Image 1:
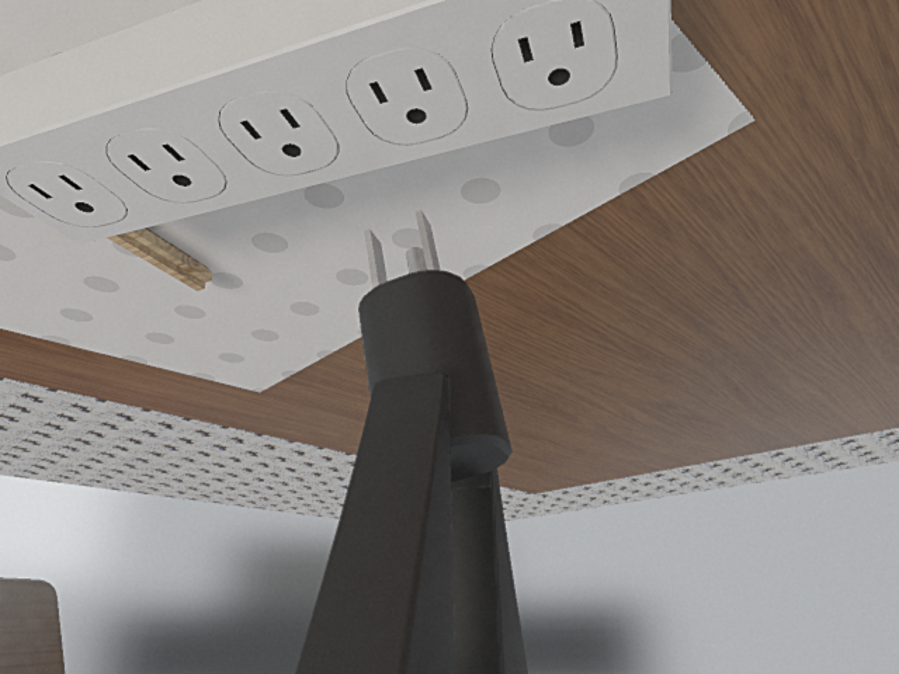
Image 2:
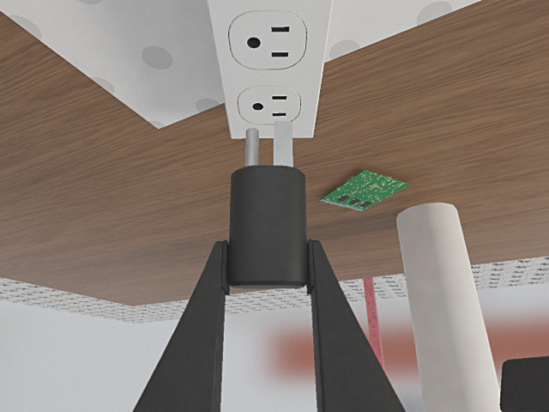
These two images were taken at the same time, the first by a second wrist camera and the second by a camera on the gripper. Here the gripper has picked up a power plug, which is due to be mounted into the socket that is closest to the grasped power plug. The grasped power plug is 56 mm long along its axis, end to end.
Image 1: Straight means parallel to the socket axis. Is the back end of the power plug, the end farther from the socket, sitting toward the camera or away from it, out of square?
Toward the camera
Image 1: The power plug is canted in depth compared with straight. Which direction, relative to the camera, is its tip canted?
Away from the camera
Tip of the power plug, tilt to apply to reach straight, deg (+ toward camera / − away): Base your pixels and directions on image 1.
3°
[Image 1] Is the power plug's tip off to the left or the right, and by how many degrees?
The left, 10°
